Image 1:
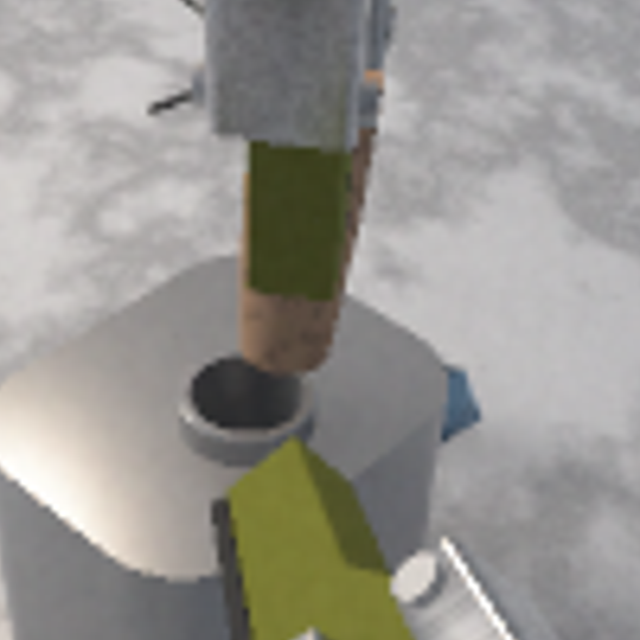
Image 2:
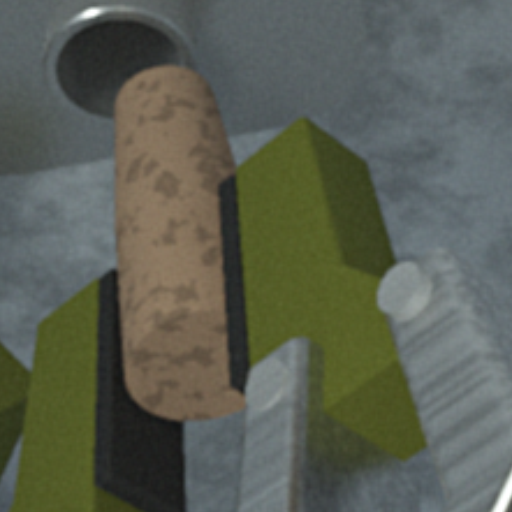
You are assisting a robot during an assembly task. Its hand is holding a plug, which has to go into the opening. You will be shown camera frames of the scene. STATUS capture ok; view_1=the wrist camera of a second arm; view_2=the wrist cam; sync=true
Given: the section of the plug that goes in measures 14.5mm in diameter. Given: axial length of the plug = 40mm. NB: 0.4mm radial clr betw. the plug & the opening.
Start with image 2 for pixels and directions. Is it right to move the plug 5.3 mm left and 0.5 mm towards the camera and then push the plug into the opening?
No. Tilt the plug's back end 5 deg left, pivoting on its tip. Then make that move, and guide it straight in.
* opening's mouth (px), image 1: [247, 392]
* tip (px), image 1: [284, 346]
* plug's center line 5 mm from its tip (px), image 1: [288, 316]
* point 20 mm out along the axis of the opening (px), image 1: [249, 273]
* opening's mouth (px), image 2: [120, 70]
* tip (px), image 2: [165, 105]
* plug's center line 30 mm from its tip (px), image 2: [193, 292]
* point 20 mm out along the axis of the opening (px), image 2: [116, 184]
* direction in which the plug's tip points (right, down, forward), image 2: [-0.18, -0.54, 0.82]
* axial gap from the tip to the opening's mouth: 6.0 mm
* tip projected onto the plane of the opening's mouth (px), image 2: [165, 73]
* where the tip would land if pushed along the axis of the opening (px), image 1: [283, 380]
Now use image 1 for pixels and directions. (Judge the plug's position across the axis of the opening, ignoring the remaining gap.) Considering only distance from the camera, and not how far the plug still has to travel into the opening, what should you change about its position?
Move it closer to the camera
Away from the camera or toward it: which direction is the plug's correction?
Toward the camera.
